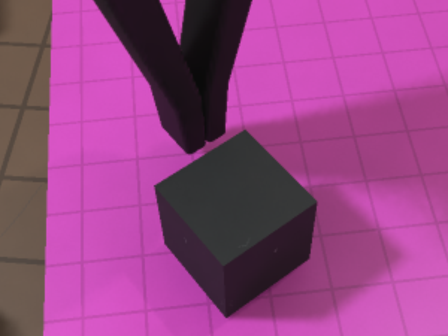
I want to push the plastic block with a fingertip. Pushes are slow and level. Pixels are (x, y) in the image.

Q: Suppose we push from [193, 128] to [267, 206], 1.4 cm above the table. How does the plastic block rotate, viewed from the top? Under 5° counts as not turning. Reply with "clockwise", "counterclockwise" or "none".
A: clockwise
